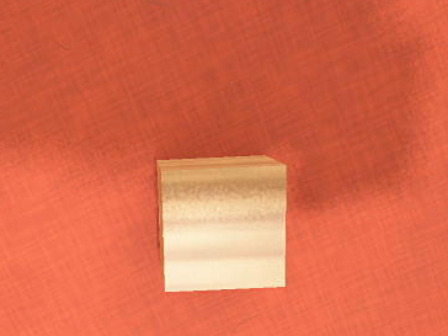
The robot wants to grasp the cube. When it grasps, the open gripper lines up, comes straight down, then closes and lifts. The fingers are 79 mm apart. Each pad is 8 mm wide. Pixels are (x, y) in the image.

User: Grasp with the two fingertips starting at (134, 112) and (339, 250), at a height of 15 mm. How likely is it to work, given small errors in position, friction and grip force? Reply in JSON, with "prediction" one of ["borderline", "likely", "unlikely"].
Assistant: {"prediction": "borderline"}
